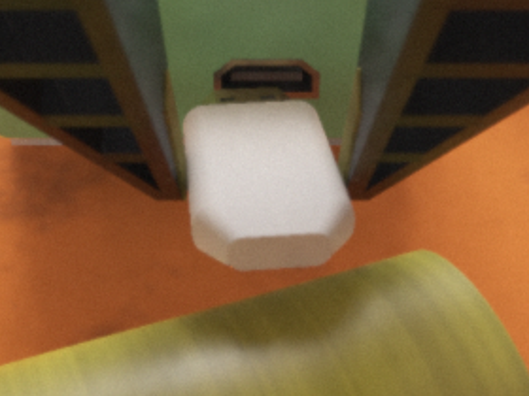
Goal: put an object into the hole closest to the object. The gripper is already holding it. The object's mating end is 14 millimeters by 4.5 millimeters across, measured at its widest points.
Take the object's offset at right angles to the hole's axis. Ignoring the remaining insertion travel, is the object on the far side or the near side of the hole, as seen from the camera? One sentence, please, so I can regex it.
It is on the far side.
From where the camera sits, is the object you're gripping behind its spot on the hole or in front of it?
Behind
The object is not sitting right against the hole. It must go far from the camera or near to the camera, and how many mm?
Near to the camera, by 2.0 mm.
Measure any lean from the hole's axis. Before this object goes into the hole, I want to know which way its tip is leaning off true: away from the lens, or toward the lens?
Away from the lens
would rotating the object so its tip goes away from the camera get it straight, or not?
no
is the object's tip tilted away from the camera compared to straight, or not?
yes
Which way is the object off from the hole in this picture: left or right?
left
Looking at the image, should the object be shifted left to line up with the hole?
No
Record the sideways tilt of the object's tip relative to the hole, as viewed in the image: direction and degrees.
Left, 6°
